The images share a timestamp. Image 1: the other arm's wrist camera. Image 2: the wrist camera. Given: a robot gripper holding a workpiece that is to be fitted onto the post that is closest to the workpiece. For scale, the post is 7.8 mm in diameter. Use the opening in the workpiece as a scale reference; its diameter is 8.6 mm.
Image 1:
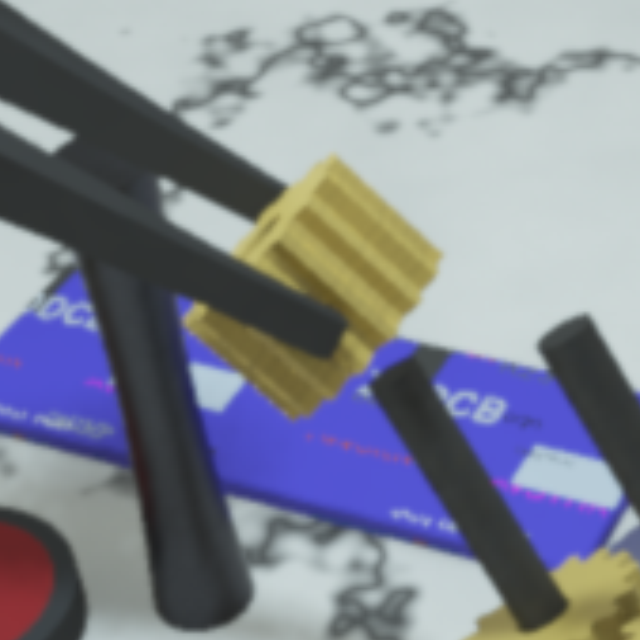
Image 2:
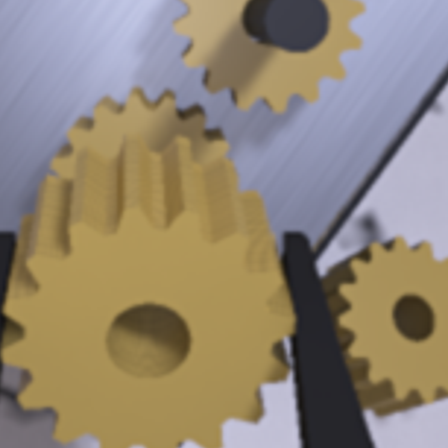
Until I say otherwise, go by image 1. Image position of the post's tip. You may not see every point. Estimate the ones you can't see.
(391, 372)
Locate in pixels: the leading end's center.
(366, 335)
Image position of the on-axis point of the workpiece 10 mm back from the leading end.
(310, 285)
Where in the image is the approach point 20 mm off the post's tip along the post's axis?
(312, 246)
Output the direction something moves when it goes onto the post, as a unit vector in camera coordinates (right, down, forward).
[0.51, 0.80, 0.31]
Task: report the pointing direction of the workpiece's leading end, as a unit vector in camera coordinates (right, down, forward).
[0.72, 0.64, 0.26]
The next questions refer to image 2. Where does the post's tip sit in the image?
(136, 242)
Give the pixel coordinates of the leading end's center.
(146, 252)
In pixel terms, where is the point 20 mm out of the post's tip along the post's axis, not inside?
(130, 280)
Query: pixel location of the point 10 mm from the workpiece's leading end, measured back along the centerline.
(147, 296)
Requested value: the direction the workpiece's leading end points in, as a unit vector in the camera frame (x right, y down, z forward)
[-0.02, -0.29, 0.96]
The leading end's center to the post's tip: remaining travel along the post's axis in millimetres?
6.5 mm
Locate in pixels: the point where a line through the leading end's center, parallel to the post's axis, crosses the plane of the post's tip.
(147, 241)
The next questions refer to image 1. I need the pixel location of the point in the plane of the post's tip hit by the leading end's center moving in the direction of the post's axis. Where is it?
(391, 375)
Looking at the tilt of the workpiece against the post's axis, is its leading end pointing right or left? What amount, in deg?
16° right
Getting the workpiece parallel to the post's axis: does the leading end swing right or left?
Left
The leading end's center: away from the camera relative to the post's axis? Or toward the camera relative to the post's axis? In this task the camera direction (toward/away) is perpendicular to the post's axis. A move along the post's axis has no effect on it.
Toward
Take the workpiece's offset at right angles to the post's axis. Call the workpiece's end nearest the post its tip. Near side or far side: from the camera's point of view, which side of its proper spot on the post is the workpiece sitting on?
Near side
